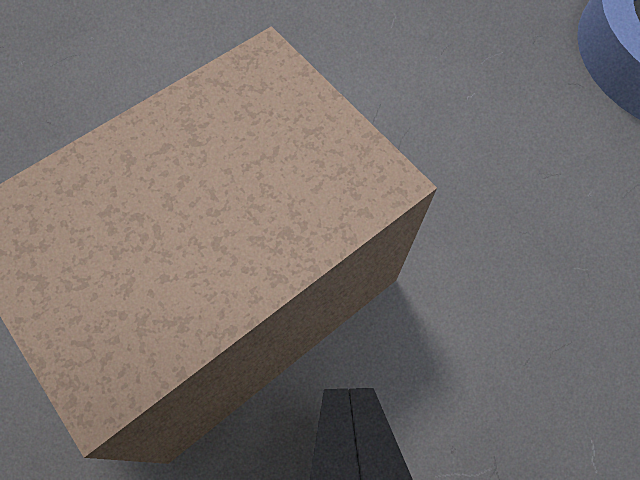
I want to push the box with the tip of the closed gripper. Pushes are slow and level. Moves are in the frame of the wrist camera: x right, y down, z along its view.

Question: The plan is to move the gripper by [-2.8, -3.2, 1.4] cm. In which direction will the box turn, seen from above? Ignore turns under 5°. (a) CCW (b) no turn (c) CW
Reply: b

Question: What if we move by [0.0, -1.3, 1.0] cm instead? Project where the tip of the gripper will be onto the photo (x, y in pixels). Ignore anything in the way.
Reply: [345, 347]

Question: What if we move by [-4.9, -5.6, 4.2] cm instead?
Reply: [197, 200]

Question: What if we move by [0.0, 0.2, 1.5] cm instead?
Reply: [345, 393]

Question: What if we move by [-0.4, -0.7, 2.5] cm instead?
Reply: [330, 355]

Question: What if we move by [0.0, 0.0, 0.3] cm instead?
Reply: [347, 400]

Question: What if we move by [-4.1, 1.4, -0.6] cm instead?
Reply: [182, 468]
